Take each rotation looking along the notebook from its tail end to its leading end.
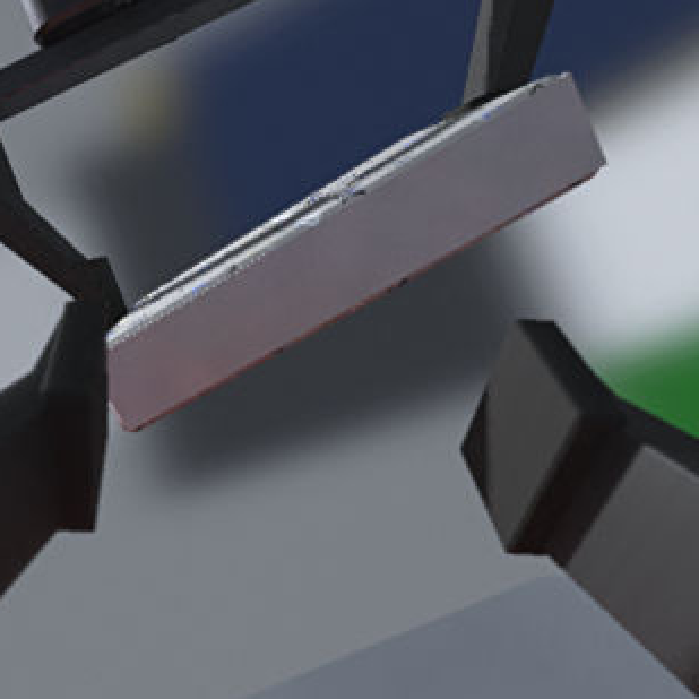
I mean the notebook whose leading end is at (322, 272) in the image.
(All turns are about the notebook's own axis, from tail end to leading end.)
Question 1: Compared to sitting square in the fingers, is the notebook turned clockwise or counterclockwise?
Clockwise
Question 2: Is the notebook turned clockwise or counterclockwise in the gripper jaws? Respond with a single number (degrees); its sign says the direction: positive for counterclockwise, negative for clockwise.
-10
